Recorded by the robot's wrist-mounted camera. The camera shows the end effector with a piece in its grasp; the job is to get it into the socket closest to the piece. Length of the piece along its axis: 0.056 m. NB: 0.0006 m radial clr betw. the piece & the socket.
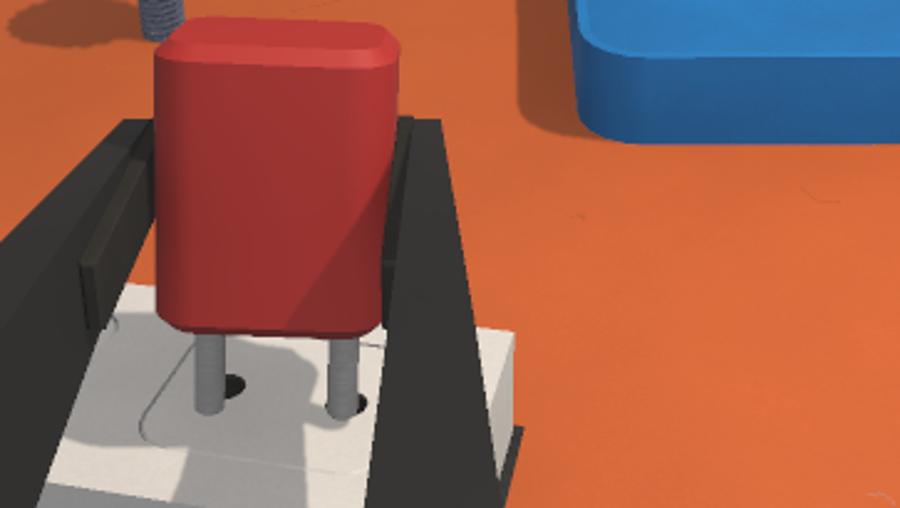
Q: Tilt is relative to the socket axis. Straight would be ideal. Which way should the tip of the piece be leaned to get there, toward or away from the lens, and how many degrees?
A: Away from the lens, 9.4°
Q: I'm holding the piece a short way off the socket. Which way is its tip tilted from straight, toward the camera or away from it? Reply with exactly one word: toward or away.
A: toward
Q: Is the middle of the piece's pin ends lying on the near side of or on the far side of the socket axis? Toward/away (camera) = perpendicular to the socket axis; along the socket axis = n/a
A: near side
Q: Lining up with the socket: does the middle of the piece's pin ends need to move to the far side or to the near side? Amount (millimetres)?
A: far side, 6.1 mm
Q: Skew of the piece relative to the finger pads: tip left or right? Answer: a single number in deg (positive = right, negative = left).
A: -2.5
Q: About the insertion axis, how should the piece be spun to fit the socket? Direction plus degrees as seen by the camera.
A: CW 12.3°
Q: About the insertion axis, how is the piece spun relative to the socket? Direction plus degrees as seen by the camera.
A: CCW 12.3°
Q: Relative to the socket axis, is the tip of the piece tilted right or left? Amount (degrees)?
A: left, 4.1 deg
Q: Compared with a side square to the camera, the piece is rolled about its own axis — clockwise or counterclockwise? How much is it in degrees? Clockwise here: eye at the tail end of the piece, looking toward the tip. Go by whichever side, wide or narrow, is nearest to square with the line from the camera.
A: clockwise, 7.6 deg
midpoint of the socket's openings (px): [285, 395]
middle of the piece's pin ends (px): [275, 412]
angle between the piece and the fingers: 99.9 deg
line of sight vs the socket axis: 53.2 deg
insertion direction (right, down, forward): [0.00, 0.93, 0.37]
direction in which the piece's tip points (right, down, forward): [-0.04, 0.98, 0.21]
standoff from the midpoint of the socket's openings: 1.8 mm
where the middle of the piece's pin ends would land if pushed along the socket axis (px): [276, 422]
